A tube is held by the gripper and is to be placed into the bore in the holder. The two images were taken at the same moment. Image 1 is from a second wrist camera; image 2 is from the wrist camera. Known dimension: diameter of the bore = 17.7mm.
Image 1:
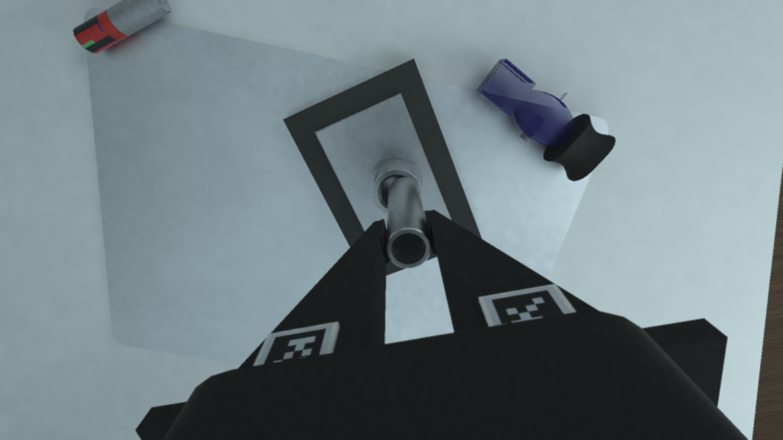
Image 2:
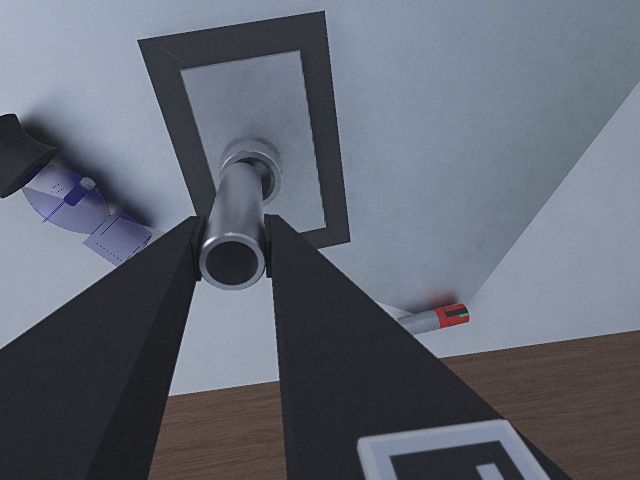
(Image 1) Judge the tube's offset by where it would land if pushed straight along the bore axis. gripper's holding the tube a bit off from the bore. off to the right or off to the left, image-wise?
to the right

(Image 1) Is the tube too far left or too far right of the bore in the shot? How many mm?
Right, 3.9 mm

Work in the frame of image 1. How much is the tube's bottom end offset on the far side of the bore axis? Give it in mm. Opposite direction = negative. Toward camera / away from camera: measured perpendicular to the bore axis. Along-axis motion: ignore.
-0.5

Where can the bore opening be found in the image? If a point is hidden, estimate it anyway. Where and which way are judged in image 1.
(396, 193)

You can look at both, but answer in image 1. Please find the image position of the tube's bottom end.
(404, 192)

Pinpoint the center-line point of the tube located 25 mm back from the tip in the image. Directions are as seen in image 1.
(405, 208)

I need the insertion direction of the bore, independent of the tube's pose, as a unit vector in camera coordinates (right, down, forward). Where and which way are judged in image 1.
[0.01, -0.37, 0.93]

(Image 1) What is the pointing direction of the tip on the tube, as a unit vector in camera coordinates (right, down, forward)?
[0.01, -0.37, 0.93]

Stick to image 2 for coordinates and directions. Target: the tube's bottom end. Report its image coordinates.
(241, 181)

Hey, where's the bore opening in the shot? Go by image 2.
(251, 181)

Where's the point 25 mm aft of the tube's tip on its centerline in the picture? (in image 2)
(239, 202)

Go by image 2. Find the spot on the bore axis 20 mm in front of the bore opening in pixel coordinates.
(250, 196)

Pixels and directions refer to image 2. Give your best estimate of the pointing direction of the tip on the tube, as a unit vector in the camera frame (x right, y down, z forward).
[-0.16, -0.43, 0.89]

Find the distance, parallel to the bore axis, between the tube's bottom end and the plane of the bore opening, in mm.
1.1 mm

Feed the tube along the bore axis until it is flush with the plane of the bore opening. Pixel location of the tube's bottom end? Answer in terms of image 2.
(241, 181)

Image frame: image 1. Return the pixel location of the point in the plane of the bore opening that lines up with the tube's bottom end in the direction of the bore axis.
(404, 191)
